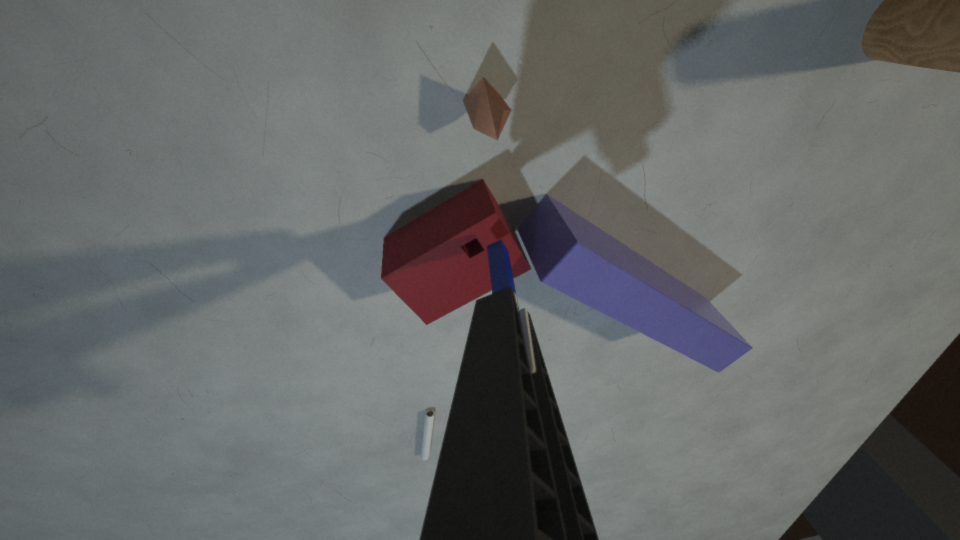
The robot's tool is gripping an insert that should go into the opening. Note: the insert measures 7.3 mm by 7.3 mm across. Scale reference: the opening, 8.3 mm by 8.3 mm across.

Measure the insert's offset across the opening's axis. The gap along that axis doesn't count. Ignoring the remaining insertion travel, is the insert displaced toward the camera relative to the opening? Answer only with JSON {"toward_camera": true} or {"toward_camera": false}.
{"toward_camera": true}
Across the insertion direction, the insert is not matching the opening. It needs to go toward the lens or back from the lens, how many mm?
Back from the lens, 2.3 mm.
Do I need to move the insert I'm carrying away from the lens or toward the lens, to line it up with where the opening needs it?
I need to move it away from the lens.
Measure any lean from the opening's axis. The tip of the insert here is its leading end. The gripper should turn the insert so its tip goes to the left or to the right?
So the tip goes to the left.
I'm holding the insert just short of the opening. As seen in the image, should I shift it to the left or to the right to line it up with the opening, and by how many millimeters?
To the left, 10.9 mm
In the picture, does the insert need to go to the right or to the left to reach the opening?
It needs to go to the left.
